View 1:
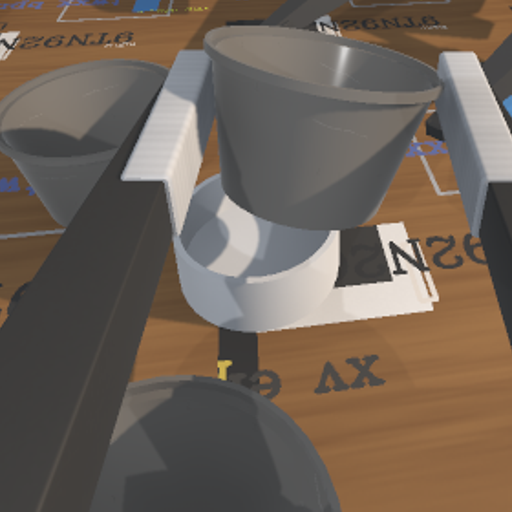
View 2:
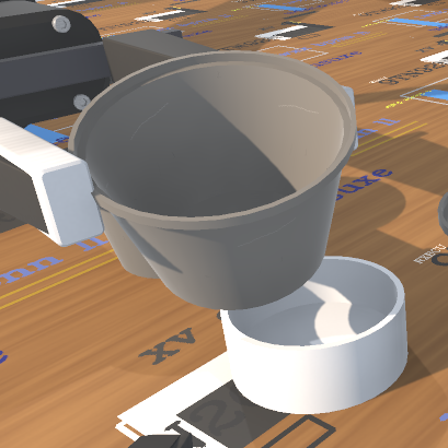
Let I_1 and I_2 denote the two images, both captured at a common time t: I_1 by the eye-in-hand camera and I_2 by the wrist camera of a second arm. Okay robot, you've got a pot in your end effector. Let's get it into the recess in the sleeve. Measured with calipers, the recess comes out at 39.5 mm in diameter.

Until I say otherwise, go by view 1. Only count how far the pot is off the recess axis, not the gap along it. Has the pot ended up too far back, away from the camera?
No
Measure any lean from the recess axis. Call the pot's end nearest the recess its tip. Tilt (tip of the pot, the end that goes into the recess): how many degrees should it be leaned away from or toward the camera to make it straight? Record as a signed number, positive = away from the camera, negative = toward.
14°
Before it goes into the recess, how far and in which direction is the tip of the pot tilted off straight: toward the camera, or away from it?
14° toward the camera
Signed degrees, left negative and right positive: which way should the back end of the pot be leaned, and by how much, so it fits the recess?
-12°
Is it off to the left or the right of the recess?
right
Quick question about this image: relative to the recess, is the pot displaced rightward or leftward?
It's displaced rightward.
